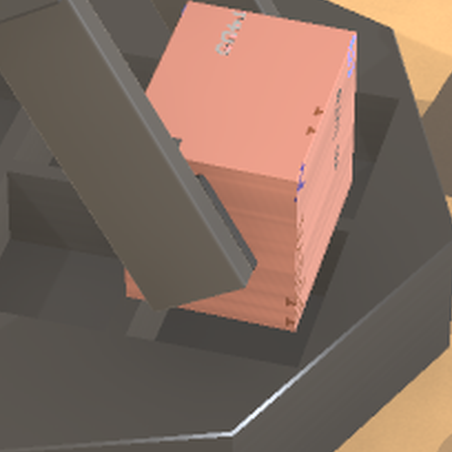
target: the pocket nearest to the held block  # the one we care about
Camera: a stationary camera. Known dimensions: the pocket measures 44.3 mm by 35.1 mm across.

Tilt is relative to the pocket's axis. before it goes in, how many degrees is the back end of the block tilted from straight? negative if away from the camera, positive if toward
+6°
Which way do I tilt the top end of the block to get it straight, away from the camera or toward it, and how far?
Away from the camera, 6 degrees
